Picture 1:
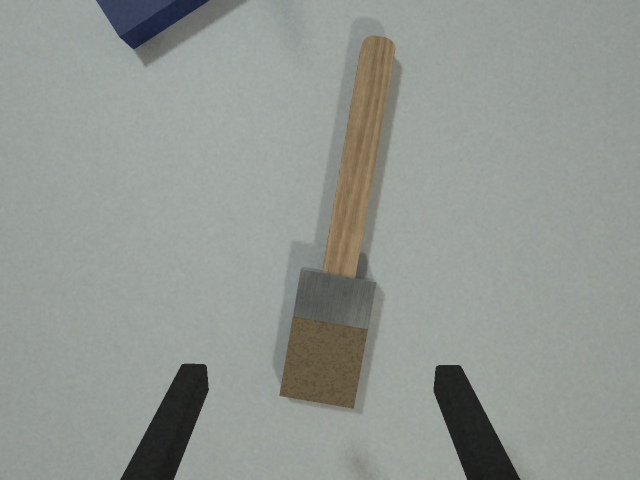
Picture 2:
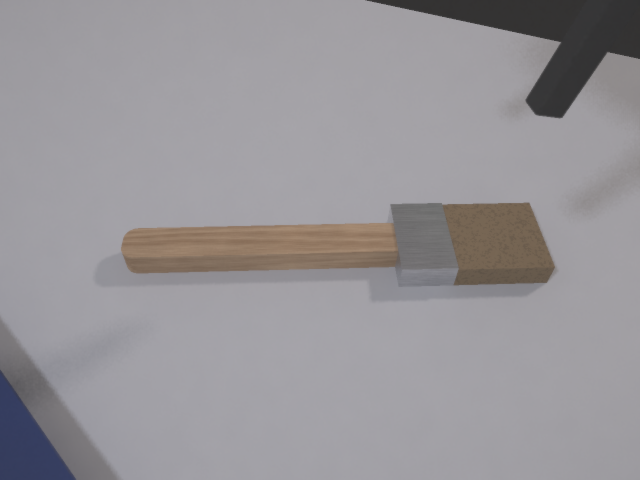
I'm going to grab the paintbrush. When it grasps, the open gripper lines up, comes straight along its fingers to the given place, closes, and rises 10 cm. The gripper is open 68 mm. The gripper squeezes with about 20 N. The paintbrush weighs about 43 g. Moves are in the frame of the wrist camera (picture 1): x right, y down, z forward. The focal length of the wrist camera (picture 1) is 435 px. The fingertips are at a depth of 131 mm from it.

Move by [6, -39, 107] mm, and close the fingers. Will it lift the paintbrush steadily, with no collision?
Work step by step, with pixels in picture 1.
Open fingertips: [269, 244] and [393, 244]
Their height above the table: 8 mm
Way in: clear.
The fingers overlap it by 5 mm from their tips.
Width at the pads: 18 mm
Once gripped, the pads press on it about 5° from head-on.
Weight: about 43 g
Center of mass: [341, 257]
The pads can hold that.
Answer: Yes.
